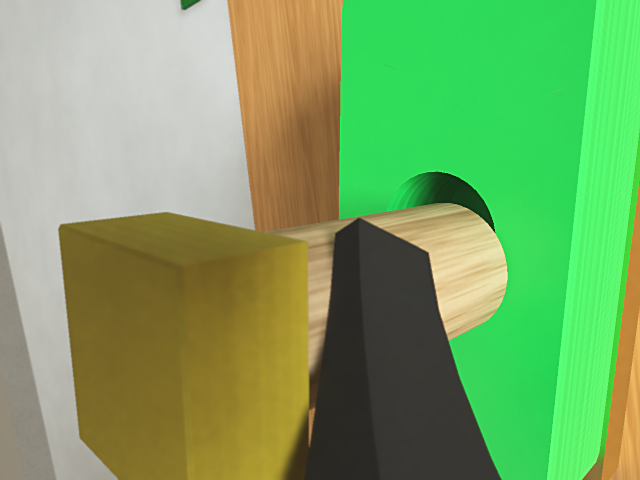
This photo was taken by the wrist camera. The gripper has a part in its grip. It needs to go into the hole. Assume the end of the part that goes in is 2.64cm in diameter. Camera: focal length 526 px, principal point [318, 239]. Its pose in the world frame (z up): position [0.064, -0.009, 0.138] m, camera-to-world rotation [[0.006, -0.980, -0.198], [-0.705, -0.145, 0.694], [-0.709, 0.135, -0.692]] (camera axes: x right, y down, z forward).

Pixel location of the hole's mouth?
[434, 236]
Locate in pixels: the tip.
[445, 267]
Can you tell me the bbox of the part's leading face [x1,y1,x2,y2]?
[394, 202, 507, 330]
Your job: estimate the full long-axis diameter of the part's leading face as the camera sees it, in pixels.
131
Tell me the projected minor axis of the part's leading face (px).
109
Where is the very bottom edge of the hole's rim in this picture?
[453, 299]
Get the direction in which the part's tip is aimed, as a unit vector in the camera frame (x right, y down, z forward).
[0.72, -0.14, 0.68]
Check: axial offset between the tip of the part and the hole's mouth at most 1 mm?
Yes
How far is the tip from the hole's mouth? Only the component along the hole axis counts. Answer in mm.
0.3 mm
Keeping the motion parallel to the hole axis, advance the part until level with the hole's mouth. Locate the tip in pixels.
[446, 266]
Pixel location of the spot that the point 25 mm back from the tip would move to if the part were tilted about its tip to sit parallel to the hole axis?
[366, 292]
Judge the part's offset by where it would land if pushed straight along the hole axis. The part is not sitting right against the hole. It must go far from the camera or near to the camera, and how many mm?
Far from the camera, by 0.7 mm.
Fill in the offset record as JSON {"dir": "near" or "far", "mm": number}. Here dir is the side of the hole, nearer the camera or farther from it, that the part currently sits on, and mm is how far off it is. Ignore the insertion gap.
{"dir": "near", "mm": 0.7}
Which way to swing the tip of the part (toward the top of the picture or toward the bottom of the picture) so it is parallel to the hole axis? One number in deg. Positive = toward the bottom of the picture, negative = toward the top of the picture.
0.2
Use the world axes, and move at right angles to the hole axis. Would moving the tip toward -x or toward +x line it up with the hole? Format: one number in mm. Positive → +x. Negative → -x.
5.8
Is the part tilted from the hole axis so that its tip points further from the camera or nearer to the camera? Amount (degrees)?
0.6° nearer
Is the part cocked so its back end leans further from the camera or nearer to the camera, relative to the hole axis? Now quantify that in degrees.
0.6° further
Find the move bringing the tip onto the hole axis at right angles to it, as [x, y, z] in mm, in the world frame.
[5.8, 3.1, 0.0]
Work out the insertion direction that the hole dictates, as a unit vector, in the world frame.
[0.00, 0.00, -1.00]
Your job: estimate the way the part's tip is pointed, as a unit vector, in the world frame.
[0.01, -0.01, -1.00]
